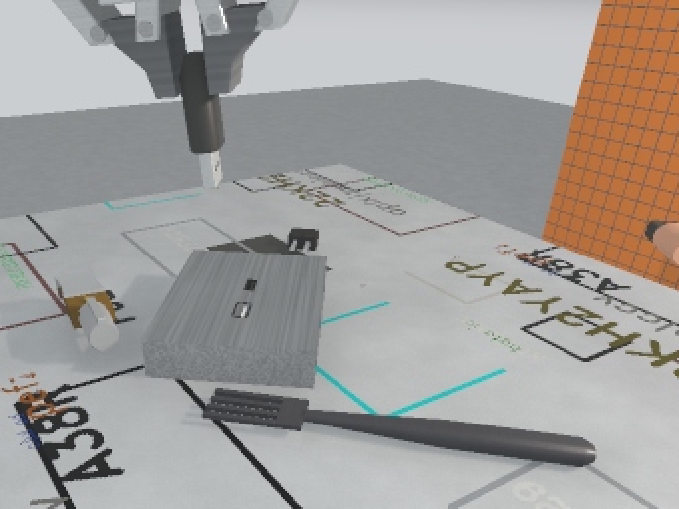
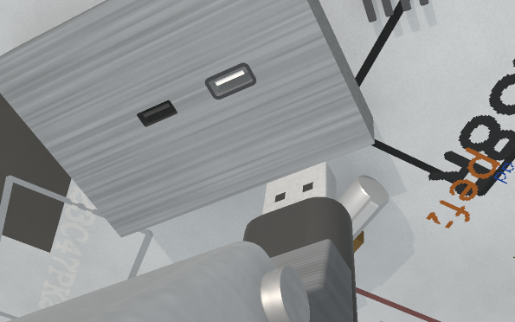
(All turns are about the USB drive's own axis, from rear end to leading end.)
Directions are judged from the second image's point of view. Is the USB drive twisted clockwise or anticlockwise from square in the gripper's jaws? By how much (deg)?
0.0°
